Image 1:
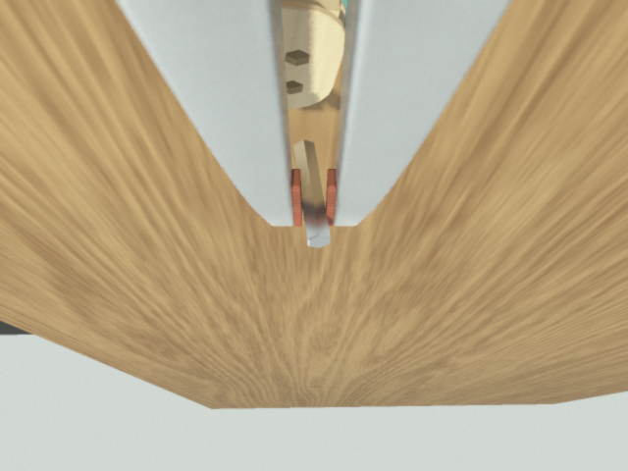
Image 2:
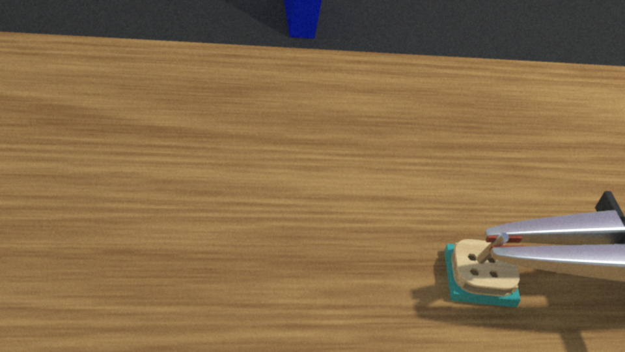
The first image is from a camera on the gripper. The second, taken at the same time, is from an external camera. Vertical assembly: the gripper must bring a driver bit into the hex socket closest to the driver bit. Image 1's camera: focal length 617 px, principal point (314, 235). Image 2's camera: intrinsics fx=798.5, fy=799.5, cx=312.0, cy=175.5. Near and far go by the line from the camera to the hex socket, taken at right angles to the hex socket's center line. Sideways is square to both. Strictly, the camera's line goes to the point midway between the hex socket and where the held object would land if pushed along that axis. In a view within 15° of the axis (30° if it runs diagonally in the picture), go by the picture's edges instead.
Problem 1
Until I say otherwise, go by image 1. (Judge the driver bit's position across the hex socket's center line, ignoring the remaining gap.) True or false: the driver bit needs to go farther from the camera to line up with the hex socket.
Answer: False
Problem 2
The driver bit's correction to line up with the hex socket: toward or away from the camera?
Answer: Toward
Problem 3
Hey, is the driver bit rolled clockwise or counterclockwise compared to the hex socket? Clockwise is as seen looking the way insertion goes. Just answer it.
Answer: counterclockwise
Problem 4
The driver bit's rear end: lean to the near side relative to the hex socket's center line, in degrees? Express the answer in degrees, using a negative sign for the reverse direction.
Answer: 14
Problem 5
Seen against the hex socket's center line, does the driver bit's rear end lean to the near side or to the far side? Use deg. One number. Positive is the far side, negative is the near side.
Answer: -14
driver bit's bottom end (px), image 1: (303, 146)
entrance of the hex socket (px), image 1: (291, 87)
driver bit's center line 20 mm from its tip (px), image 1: (313, 206)
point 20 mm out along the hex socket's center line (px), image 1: (291, 152)
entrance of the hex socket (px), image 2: (474, 271)
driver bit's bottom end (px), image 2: (479, 260)
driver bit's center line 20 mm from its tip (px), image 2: (496, 244)
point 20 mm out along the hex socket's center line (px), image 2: (483, 253)
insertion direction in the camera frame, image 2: [-0.15, 0.70, 0.70]
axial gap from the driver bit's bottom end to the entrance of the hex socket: 16.9 mm
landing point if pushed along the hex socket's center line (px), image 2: (472, 275)
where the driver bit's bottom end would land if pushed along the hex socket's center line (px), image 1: (303, 92)
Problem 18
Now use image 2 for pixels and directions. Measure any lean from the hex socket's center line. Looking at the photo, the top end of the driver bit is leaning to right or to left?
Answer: right
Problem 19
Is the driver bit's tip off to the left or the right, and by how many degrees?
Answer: The left, 15°
